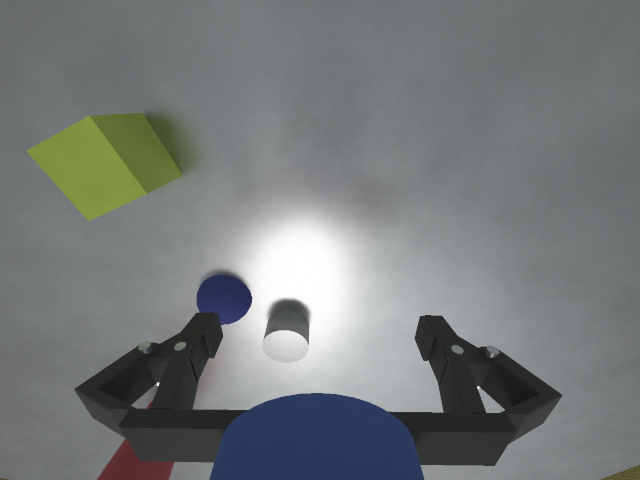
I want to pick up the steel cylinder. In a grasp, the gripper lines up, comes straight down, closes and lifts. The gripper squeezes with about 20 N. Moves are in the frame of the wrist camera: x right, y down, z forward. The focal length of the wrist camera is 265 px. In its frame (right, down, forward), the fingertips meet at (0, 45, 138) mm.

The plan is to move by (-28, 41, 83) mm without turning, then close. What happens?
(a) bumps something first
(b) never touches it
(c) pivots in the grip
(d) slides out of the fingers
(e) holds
e

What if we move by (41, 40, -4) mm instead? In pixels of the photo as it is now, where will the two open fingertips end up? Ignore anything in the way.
(298, 406) and (499, 408)

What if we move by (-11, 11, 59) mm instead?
(235, 314) and (372, 316)

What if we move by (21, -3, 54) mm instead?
(277, 296) and (417, 298)

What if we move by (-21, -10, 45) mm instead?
(215, 289) and (363, 291)

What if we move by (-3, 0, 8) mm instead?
(221, 320) and (406, 322)

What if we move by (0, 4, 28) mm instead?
(237, 317) and (400, 319)

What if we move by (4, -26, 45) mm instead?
(251, 266) and (399, 268)

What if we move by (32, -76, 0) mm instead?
(281, 179) and (477, 182)
